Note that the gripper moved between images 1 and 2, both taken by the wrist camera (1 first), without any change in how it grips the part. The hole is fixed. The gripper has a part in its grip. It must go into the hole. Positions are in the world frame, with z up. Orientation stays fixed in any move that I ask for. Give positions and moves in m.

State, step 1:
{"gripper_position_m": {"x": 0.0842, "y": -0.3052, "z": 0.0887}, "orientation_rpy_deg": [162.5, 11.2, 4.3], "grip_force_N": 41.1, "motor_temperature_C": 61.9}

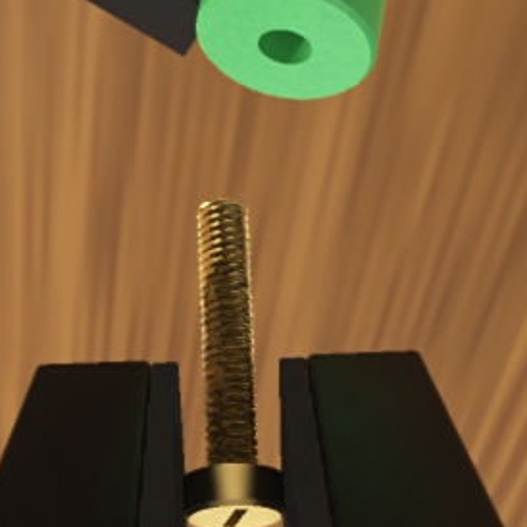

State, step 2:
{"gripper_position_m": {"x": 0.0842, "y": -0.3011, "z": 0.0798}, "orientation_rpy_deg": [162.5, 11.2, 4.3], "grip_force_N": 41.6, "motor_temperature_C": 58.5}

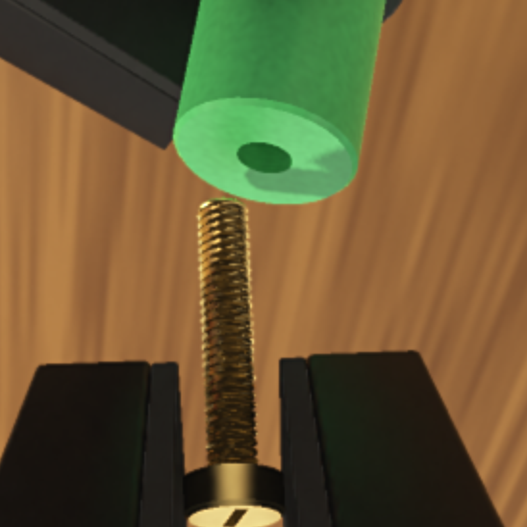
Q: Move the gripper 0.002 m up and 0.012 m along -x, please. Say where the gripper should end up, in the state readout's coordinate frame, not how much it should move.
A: {"x": 0.0722, "y": -0.3011, "z": 0.0818}
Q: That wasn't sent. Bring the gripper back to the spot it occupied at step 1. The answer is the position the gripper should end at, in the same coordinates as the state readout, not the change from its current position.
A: {"x": 0.0842, "y": -0.3052, "z": 0.0887}
